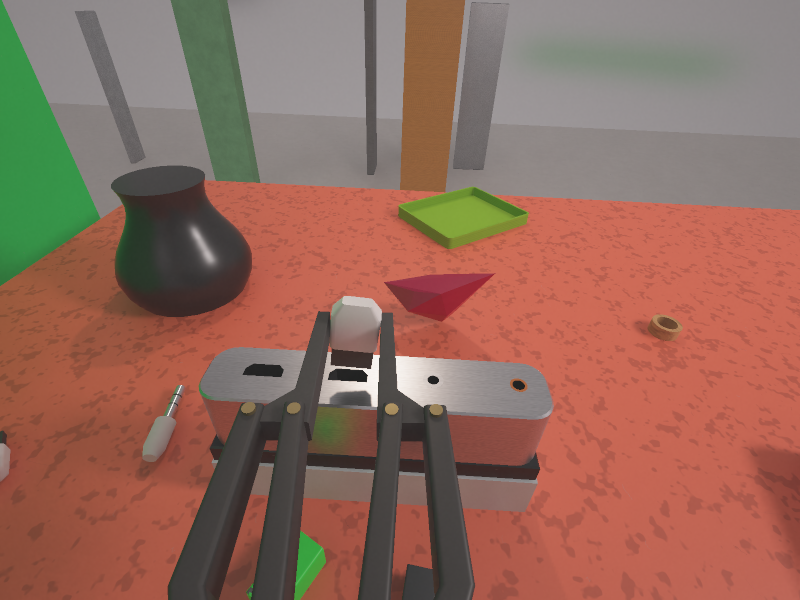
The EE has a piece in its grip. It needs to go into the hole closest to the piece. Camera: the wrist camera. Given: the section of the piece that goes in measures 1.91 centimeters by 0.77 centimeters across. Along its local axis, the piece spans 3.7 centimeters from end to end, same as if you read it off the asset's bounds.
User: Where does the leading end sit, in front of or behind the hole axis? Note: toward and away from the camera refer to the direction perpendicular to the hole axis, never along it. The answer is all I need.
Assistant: In front

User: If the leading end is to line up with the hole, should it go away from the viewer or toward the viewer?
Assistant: Away

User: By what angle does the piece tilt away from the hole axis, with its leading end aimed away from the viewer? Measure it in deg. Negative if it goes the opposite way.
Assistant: 1

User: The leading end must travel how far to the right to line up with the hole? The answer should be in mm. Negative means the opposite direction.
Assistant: -1.9

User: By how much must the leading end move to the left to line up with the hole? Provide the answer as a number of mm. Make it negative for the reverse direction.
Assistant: 1.9

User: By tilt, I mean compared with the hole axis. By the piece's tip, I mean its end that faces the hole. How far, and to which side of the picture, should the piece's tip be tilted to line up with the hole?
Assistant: 7° to the right

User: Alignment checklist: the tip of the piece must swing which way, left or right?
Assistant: right

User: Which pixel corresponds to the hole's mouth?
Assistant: (348, 375)

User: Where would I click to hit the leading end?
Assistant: (351, 361)

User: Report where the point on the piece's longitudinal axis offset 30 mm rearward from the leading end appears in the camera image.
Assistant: (356, 313)

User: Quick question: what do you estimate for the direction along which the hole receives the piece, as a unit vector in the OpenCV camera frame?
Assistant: [-0.03, 0.80, 0.60]

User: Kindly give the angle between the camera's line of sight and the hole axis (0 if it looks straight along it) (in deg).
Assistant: 43°

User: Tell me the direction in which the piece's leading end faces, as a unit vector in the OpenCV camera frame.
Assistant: [-0.15, 0.79, 0.60]

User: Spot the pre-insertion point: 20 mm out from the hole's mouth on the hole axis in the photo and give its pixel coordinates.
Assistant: (346, 345)

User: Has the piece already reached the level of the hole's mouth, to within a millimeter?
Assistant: No

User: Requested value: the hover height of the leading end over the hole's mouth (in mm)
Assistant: 12.2 mm

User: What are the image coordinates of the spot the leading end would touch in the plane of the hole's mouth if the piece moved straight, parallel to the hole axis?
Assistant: (352, 379)
